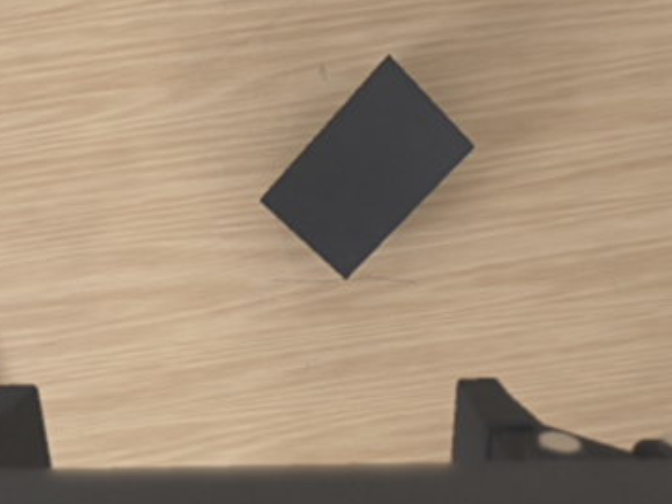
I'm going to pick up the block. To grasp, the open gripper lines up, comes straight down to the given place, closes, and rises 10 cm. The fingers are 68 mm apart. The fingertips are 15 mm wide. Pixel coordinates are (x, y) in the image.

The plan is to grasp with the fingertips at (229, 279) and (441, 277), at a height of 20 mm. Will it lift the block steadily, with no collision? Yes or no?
No
